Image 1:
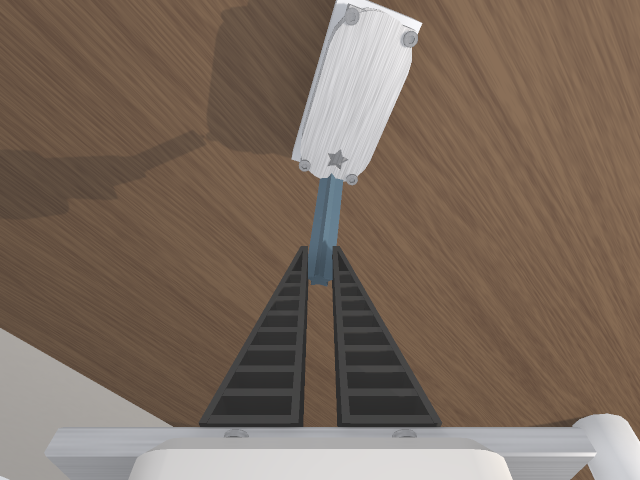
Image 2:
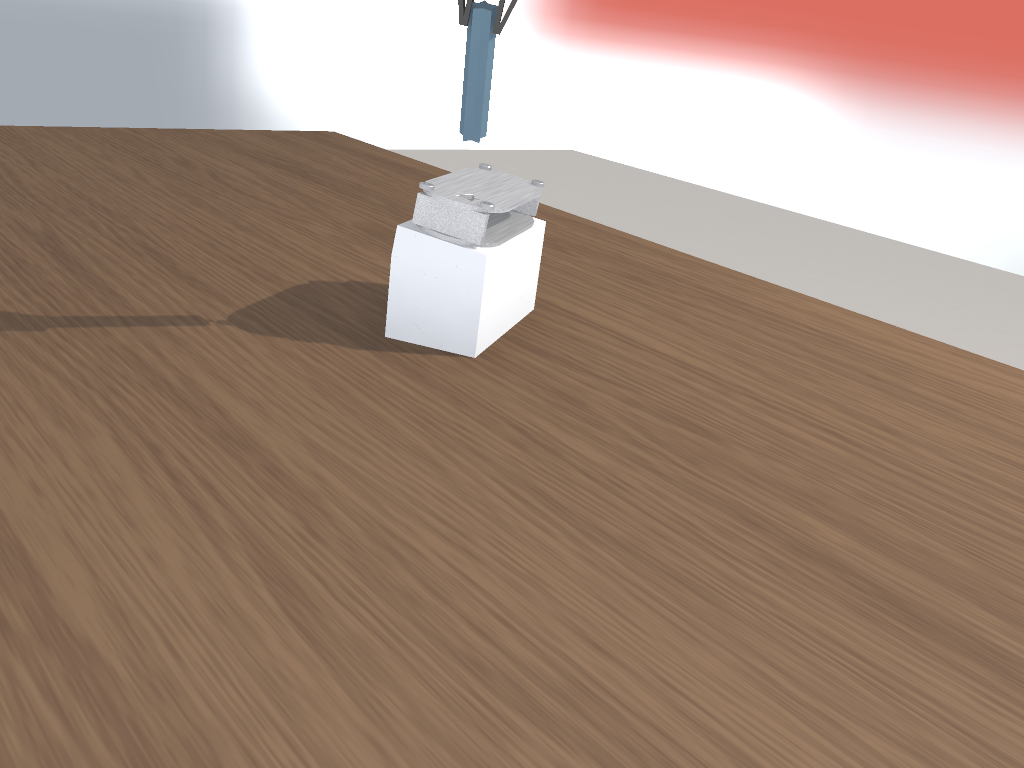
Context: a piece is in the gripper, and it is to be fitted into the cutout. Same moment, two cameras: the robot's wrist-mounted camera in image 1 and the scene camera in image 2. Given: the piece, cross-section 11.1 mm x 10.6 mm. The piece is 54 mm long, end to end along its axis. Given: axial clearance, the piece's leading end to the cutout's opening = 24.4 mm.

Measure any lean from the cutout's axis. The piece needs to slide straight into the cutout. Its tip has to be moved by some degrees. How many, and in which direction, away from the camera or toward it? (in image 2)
18 degrees, toward the camera.

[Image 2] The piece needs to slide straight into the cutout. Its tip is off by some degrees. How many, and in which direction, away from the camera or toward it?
18 degrees, away from the camera.

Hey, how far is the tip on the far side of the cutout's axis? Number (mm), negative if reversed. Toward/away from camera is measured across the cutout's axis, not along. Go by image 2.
0.0

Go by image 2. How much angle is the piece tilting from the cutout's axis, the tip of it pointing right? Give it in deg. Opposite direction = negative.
+7

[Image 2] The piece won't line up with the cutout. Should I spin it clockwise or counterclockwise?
Spin it 18° clockwise.
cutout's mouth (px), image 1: (336, 159)
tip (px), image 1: (331, 181)
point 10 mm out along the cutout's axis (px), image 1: (337, 168)
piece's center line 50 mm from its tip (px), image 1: (319, 272)
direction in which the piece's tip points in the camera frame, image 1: [0.11, -0.82, 0.56]
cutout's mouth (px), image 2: (467, 196)
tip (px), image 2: (472, 137)
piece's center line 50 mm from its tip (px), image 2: (482, 15)
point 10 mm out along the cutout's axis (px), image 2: (472, 173)
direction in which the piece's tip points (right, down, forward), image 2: [-0.11, 0.74, 0.67]
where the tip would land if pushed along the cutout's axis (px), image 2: (459, 194)
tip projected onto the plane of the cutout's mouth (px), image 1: (330, 160)

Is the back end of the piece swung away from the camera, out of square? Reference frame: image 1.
Yes

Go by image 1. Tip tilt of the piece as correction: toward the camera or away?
As correction, the tip should be tilted 18° away from the camera.
